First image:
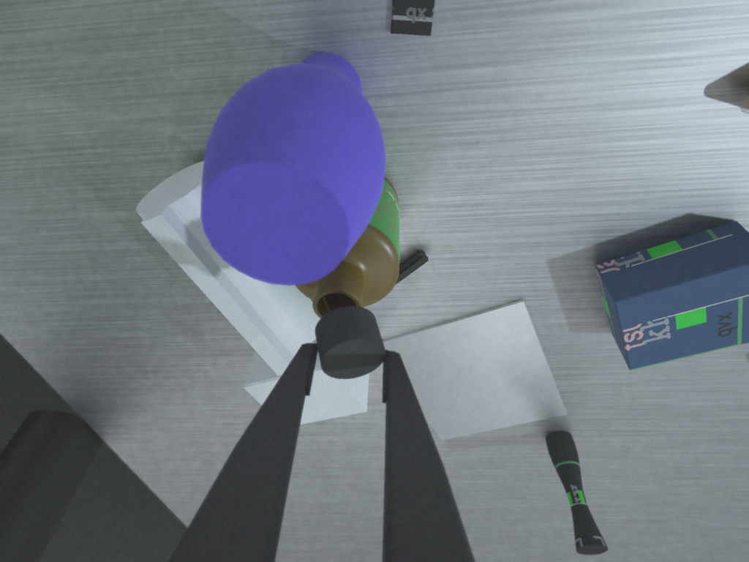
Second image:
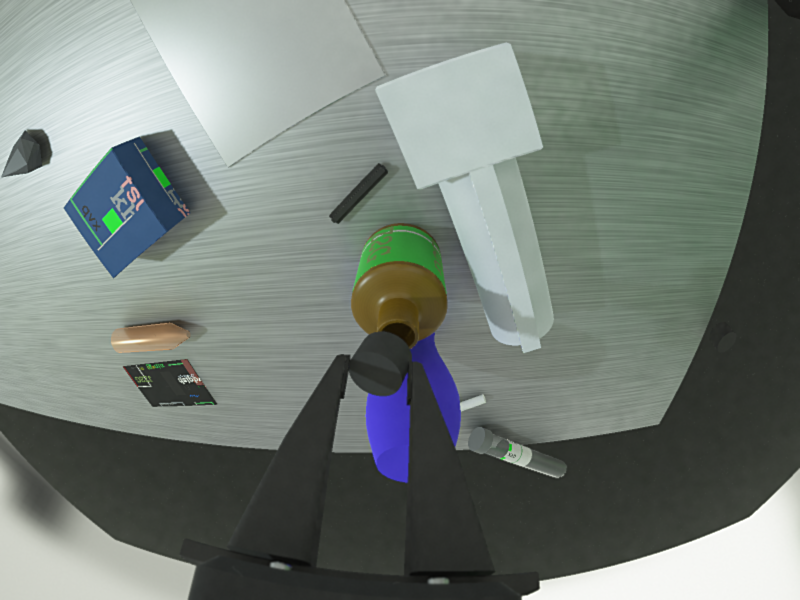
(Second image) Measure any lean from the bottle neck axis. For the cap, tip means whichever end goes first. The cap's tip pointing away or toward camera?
away

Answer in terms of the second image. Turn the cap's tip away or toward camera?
toward

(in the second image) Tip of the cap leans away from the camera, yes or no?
Yes

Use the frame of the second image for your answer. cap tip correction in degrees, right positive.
-16

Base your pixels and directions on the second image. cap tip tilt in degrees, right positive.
16

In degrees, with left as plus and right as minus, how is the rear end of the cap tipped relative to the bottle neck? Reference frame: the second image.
+16°

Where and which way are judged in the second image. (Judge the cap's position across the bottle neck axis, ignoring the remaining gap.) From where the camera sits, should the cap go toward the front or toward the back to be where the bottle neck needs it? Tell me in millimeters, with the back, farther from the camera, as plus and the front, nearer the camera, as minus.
-1.1 mm

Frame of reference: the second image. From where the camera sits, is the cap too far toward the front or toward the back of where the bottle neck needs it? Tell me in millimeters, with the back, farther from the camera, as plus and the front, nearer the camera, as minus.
+1.1 mm

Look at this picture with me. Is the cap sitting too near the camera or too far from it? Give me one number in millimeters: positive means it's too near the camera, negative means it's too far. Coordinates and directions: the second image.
-1.1 mm

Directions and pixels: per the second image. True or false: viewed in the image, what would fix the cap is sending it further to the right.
True
